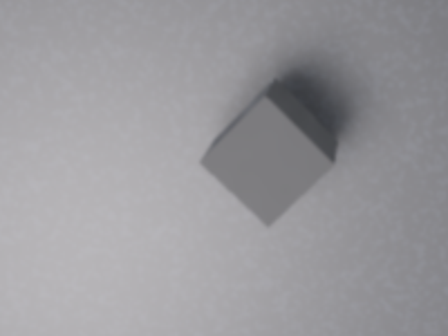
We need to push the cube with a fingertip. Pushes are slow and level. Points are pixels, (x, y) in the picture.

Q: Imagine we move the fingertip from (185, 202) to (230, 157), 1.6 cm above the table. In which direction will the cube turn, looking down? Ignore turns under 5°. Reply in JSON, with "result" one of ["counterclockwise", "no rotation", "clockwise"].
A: {"result": "clockwise"}
